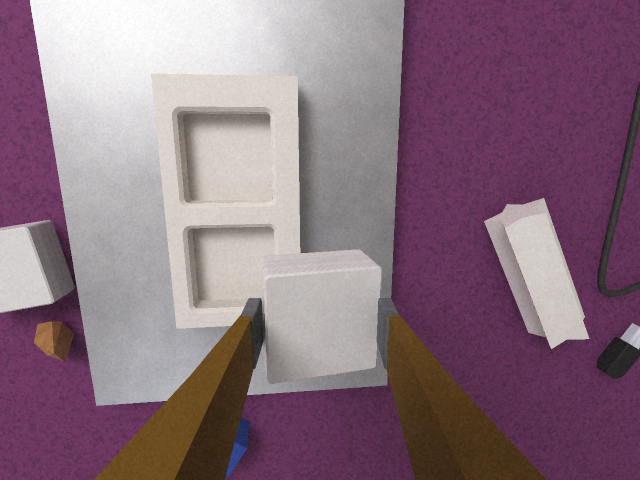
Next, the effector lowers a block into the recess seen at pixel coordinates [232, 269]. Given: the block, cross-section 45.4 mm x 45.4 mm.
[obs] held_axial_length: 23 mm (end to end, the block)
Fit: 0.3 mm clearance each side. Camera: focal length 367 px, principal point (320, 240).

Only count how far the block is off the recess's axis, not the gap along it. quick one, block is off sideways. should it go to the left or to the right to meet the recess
to the left
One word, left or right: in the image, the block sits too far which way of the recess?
right
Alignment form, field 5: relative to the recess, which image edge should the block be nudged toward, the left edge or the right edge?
Left edge
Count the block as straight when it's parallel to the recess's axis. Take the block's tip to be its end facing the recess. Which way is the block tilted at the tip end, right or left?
Left
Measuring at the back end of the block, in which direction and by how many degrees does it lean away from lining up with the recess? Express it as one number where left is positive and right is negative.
-8°
